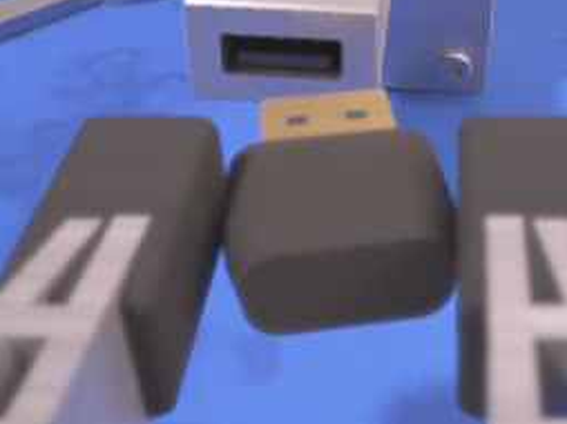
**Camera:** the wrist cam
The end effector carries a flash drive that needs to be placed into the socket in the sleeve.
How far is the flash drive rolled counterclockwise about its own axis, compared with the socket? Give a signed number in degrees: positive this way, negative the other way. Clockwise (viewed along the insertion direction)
4

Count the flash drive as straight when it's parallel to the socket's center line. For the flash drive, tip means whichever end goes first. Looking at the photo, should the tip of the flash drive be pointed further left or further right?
It should be pointed further right.

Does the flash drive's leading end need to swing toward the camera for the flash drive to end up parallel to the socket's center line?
yes

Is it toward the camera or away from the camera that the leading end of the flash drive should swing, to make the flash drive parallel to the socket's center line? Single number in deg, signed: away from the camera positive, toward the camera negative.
-14

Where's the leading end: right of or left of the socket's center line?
right

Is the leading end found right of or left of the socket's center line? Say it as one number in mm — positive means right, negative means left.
5
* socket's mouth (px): [281, 57]
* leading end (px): [324, 114]
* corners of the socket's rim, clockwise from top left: [219, 33], [342, 40], [342, 80], [222, 74]
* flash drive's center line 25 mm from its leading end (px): [345, 254]
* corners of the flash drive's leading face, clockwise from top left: [259, 98], [385, 87], [387, 129], [263, 141]
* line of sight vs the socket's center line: 35 degrees
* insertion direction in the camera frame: [0.01, -0.54, 0.84]
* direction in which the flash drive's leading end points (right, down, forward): [-0.18, -0.35, 0.92]
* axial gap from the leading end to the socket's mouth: 9 mm
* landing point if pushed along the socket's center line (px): [335, 62]
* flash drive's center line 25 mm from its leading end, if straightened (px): [285, 311]
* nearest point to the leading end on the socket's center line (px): [267, 109]
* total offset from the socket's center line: 5 mm
